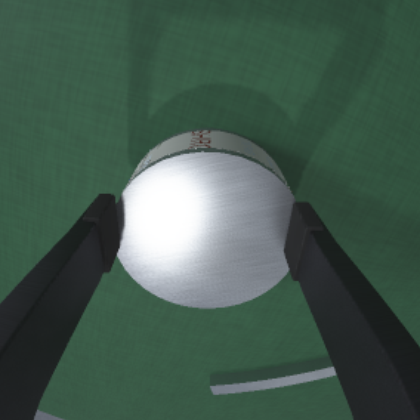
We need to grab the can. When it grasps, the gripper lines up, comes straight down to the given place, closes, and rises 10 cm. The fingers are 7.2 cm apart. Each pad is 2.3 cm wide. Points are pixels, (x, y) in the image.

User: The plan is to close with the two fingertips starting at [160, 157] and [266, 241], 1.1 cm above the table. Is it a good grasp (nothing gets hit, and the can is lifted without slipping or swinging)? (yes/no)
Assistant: no
